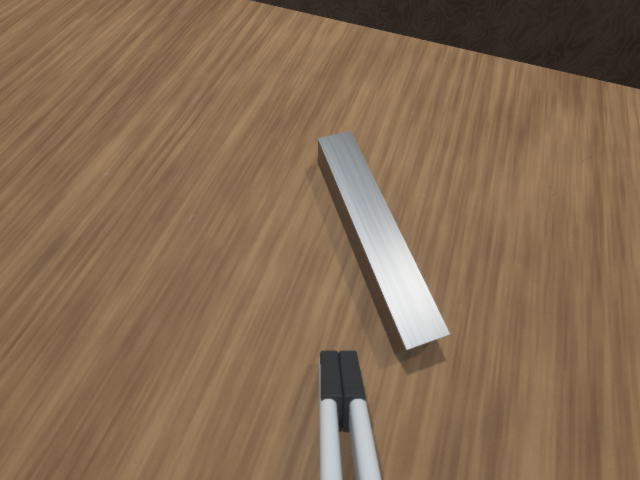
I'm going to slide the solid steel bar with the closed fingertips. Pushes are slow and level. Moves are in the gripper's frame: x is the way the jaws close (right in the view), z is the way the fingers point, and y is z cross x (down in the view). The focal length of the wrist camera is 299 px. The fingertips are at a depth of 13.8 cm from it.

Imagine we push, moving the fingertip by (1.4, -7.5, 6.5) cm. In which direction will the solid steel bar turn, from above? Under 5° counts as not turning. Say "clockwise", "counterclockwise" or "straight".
clockwise
